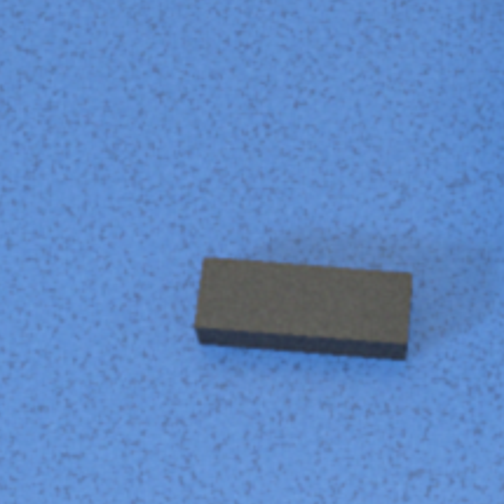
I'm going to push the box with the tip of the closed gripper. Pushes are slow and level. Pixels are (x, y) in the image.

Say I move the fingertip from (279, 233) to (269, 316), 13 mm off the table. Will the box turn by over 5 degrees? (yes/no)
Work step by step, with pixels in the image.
In the image, it goes mostly down.
The center of mass is at (305, 309).
The push's line passes left of the center of mass.
Pushing down, left of the center of mass, turns it counterclockwise.
Answer: yes
